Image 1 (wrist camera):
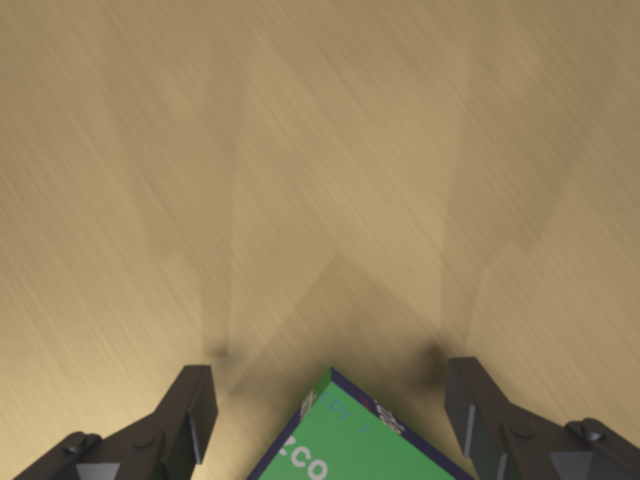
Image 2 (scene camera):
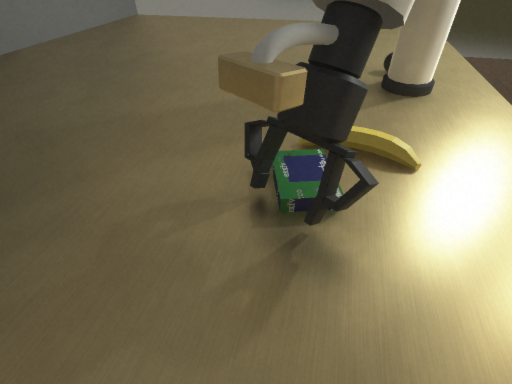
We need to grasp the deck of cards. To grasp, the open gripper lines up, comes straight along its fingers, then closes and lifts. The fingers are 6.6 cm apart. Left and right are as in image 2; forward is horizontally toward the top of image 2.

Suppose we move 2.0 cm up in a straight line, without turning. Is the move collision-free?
Yes
